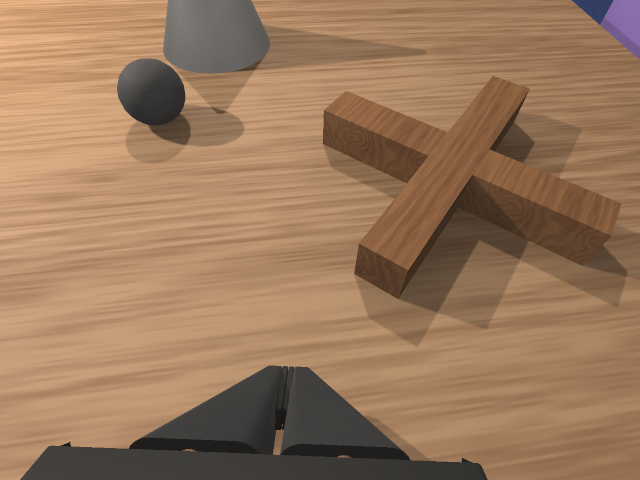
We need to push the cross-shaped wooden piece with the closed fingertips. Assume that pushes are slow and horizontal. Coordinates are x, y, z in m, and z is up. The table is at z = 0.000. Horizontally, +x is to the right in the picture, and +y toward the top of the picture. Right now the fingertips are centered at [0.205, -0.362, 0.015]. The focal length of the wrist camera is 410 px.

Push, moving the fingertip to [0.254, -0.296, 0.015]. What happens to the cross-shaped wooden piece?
It slides along with almost no turn.

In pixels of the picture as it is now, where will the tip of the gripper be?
[398, 235]

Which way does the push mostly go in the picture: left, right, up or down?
up

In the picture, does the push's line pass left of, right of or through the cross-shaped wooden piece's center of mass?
Through it

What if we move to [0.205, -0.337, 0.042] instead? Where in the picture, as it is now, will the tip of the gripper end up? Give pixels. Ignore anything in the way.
[288, 278]

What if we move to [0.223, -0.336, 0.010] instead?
[334, 318]

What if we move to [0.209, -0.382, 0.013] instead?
[297, 434]

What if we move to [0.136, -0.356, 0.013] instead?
[107, 360]

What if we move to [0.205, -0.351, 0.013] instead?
[289, 349]

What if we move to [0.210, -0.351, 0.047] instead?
[301, 308]
